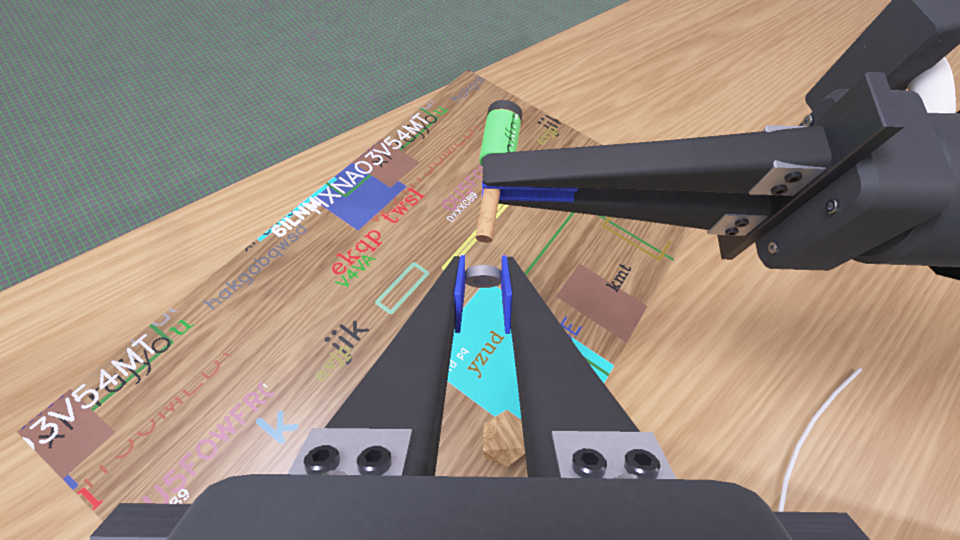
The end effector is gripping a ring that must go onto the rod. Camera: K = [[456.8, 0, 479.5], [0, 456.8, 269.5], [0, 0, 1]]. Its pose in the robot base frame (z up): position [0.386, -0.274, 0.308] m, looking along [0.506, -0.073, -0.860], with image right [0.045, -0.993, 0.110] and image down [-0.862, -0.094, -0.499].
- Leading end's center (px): (483, 271)
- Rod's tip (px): (483, 238)
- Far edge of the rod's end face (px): (483, 242)
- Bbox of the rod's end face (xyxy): [475, 234, 492, 242]
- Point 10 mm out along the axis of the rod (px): (479, 263)
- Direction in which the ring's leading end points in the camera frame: [0.01, -0.93, 0.38]
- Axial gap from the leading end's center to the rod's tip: 11 mm
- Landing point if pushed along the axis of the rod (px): (487, 244)
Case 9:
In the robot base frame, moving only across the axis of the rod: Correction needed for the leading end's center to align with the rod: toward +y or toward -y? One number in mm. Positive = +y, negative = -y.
+2
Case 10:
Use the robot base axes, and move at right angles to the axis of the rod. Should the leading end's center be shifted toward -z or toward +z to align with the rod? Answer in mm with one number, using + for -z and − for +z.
-4
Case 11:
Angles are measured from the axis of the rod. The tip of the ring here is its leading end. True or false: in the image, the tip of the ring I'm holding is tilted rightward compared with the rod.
False
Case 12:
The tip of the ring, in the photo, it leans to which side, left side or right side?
left
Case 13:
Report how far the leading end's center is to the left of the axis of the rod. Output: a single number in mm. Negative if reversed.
-2
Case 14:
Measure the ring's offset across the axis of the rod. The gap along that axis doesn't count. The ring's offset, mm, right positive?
2 mm
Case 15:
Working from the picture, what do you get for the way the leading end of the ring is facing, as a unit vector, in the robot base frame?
[0.99, 0.05, 0.14]
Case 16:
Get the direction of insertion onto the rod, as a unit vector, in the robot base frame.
[0.98, -0.09, 0.16]
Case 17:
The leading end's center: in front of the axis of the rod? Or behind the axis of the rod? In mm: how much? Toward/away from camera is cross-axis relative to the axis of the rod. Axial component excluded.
Behind, 4 mm
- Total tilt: 8 deg
